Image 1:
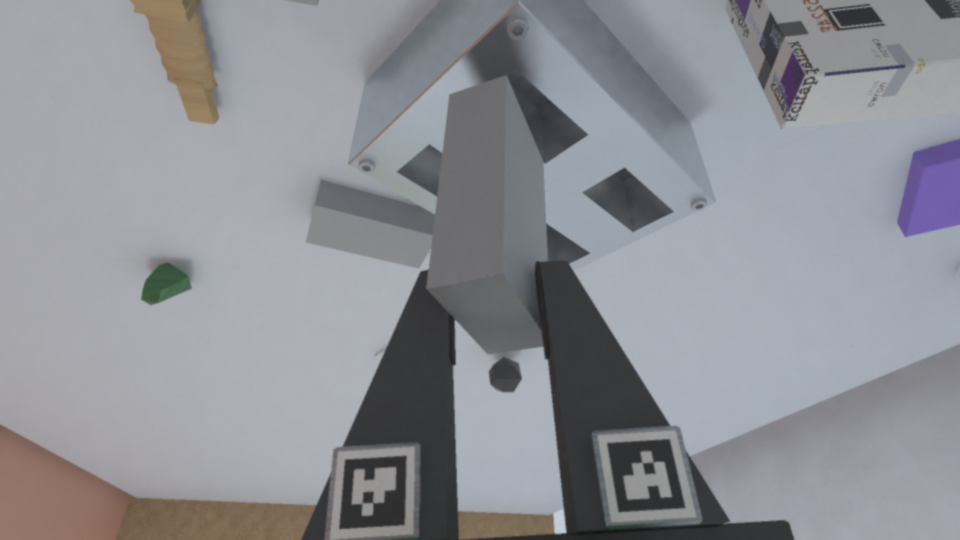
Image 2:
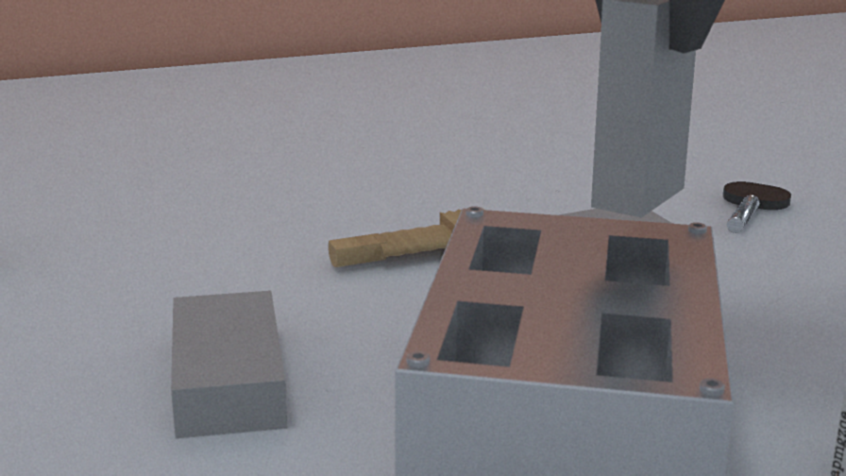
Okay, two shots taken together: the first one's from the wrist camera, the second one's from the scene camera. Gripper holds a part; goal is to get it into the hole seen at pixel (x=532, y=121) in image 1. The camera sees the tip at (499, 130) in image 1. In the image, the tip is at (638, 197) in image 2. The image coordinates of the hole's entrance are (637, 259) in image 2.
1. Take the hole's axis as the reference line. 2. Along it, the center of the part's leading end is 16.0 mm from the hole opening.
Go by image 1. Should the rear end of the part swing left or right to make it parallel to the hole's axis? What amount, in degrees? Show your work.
Tip at (499, 130)
50 mm back along its center line: (495, 257)
If it were straight, that would be at (501, 259)
The difference has a component of 5.7 px left
At about 3.77 px/mm, that's 5.7 / 3.77 = 1.5 mm
Its rear end leans asin(1.5 / 50) = 2° that way, so its tip points right
Answer: Right, 2°

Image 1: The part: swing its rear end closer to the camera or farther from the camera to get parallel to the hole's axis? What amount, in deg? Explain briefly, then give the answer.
Tip at (499, 130)
50 mm back along its center line: (495, 257)
If it were straight, that would be at (501, 259)
The difference has a component of 2.1 px closer to the camera
At about 2.14 px/mm, that's 2.1 / 2.14 = 1.0 mm
Its rear end leans asin(1.0 / 50) = 1° that way, so its tip points farther from the camera
Answer: Farther, 1°

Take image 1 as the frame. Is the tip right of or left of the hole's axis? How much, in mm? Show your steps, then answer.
Tip at (499, 130), hole at (532, 121)
Gap along the axis ≈ 16.0 mm
Pushed straight in, it lands at (498, 97)
Its miss has a component of 32.2 px left
Scale that way ≈ 2.9 px/mm
Offset = 32.2 / 2.9 = 11.1 mm
Answer: Left, 11.1 mm

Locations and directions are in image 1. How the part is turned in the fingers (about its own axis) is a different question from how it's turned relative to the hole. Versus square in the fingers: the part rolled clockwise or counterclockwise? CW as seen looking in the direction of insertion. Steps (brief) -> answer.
Across its tip, its midline runs from (473, 138) to (526, 122)
Square in the fingers, that would run from (471, 130) to (528, 129)
So it's rolled about 19° counterclockwise
Answer: Counterclockwise

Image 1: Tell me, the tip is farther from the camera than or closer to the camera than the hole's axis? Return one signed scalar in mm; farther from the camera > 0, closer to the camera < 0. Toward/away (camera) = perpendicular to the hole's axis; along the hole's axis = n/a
-11.1

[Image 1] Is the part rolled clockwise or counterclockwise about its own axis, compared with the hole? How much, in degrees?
Clockwise, 23°

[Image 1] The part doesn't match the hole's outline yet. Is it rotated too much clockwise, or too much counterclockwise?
It's rotated too much clockwise.
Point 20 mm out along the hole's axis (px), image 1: (535, 162)
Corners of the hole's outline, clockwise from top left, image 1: (472, 107), (516, 69), (588, 134), (545, 163)
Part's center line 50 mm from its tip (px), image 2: (649, 52)
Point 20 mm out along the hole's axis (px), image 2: (642, 203)
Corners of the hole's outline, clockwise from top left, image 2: (608, 235), (668, 239), (670, 286), (604, 280)
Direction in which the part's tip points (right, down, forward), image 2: [0.00, 0.93, 0.36]
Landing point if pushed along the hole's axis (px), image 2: (634, 241)

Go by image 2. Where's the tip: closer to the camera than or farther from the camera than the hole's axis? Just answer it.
Farther

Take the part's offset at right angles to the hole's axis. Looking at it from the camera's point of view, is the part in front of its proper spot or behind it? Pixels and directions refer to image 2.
behind
